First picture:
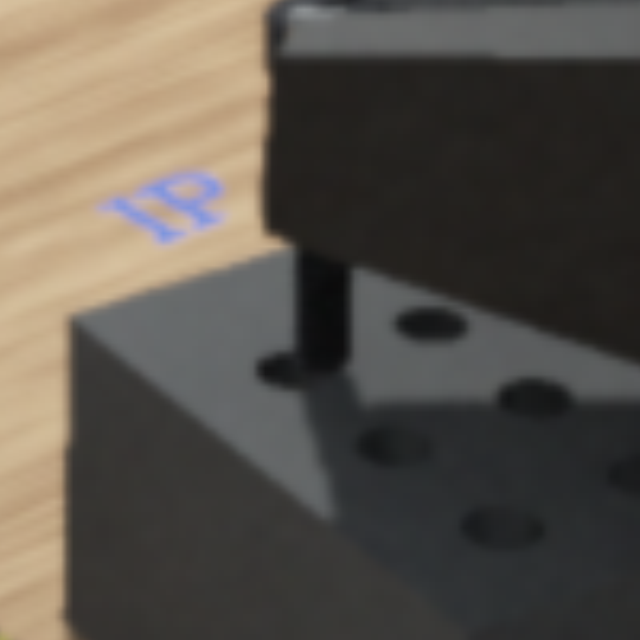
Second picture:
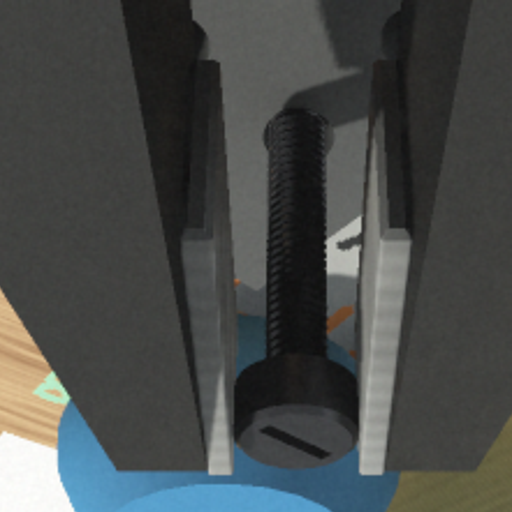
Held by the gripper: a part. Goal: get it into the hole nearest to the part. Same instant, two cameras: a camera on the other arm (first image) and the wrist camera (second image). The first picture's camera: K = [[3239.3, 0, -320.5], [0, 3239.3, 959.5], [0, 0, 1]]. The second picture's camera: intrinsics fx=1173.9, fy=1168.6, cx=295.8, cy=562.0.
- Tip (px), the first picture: (322, 360)
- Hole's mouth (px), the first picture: (292, 370)
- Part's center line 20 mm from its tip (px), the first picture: (324, 137)
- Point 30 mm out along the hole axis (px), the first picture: (316, 31)
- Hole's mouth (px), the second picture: (298, 137)
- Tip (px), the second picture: (297, 126)
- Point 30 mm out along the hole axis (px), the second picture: (299, 424)
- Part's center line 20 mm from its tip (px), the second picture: (296, 321)
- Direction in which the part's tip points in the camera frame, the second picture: [0.00, -0.92, 0.39]
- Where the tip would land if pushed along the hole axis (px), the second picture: (297, 116)
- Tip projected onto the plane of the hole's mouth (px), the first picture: (321, 373)
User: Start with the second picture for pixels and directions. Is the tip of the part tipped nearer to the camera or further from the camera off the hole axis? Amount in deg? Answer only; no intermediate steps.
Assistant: 3.4 degrees nearer
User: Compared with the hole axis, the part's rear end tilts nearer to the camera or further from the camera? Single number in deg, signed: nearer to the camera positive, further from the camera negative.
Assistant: -3.4
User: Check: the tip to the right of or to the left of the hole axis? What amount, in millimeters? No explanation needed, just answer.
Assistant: 0.1 mm left
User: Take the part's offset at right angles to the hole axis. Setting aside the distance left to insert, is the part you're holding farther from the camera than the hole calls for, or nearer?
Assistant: Nearer
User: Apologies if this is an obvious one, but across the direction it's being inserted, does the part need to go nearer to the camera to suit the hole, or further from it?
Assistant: further
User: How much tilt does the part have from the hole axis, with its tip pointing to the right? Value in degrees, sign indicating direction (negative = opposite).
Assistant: 0.2
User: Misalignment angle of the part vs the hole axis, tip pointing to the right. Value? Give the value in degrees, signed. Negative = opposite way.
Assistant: 0.2
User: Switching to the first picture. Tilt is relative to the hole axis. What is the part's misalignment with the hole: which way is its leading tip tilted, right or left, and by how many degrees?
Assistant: Right, 3.4 degrees
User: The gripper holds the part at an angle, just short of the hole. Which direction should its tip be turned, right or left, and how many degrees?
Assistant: Left, 3.4 degrees
